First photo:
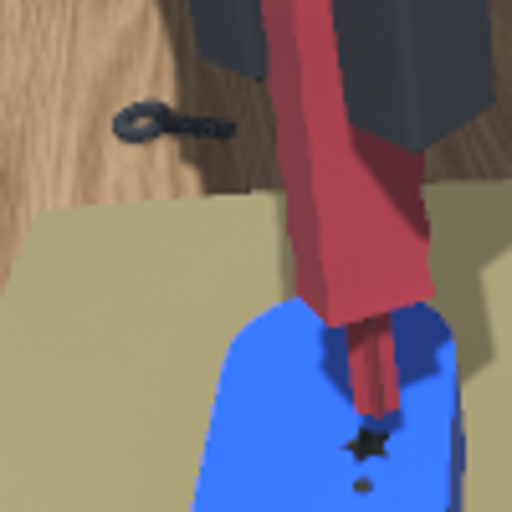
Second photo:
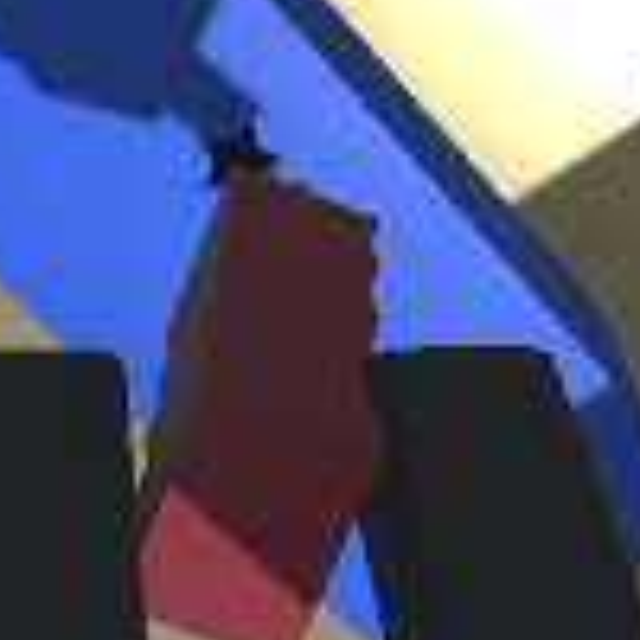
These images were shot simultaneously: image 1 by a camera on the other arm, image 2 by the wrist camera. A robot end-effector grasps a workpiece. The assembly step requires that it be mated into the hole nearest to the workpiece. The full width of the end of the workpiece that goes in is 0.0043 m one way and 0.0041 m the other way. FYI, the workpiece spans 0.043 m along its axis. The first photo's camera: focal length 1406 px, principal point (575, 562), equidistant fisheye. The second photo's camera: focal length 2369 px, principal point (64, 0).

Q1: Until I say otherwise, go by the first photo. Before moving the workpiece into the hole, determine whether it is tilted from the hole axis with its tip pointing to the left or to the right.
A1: left
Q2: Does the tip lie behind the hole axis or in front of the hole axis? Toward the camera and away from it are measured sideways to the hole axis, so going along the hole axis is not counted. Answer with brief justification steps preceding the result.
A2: The first photo: tip at (377, 408), hole at (367, 445)
The second photo: tip at (278, 201), hole at (239, 162)
Let g be the gap along the axis, d the offset away from the first photo's camera, and s the offset to the right in the first photo
s ≈ 1.6 mm
In the first photo it looks 3.3 mm out along the axis: 0.7 g + 0.71 d - 0.01 s = 3.3
In the second photo it looks 2.7 mm out along the axis: 0.49 g - 0.66 d - 0.57 s = 2.7
Solving: g = 5.9 mm, d = -1.1 mm
Final answer: in front
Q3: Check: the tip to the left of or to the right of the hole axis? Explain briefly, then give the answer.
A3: Tip at (377, 408), hole at (367, 445)
Gap along the axis ≈ 5.9 mm
Pushed straight in, it lands at (384, 450)
Its miss has a component of 15.6 px to the right
Scale that way ≈ 10.0 px/mm
Offset = 15.6 / 10.0 = 1.6 mm
Final answer: right
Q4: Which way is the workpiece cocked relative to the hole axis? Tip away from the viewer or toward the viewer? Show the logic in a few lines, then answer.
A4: Tip at (377, 408)
20 mm back along its center line: (356, 219)
If it were straight, that would be at (350, 246)
The difference has a component of 29.6 px away from the viewer
At about 6.77 px/mm, that's 29.6 / 6.77 = 4.4 mm
Its back end leans asin(4.4 / 20) = 13° that way, so its tip points toward the viewer
Final answer: toward
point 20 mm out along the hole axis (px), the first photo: (340, 292)
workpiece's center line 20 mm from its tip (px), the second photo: (265, 330)
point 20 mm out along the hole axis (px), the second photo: (272, 339)
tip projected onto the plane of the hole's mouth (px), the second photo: (268, 154)
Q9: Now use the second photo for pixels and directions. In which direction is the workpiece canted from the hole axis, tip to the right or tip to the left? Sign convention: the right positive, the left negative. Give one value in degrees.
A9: 6
